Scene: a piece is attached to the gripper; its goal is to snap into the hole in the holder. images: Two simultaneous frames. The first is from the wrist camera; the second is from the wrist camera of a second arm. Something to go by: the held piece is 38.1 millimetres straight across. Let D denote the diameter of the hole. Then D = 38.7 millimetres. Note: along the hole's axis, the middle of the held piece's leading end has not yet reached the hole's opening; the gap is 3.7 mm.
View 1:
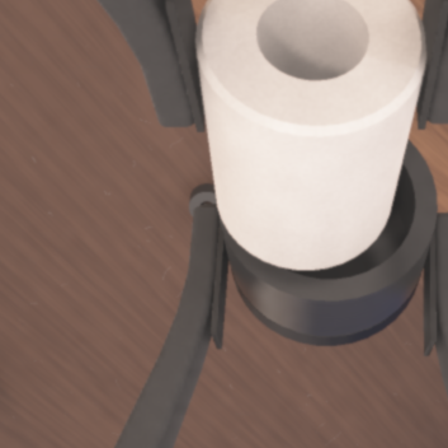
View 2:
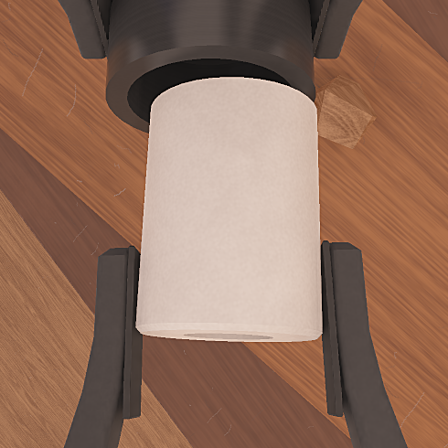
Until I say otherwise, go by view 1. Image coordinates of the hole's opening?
(328, 199)

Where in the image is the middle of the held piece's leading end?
(304, 190)

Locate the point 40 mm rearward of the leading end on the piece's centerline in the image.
(311, 71)

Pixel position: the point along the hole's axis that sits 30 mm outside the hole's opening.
(331, 121)

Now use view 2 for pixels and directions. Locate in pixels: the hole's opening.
(210, 101)

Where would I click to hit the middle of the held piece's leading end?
(233, 115)

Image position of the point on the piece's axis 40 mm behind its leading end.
(229, 290)

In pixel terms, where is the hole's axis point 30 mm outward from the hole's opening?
(211, 226)

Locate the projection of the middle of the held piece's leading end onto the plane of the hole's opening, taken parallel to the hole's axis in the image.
(233, 101)

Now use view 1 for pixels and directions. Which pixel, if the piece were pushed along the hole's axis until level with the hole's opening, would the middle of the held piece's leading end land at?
(305, 198)

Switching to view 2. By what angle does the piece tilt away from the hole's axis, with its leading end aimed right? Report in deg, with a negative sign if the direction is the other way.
2

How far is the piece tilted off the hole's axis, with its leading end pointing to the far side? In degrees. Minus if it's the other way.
-2

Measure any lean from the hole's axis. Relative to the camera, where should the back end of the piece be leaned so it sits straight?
Toward the camera
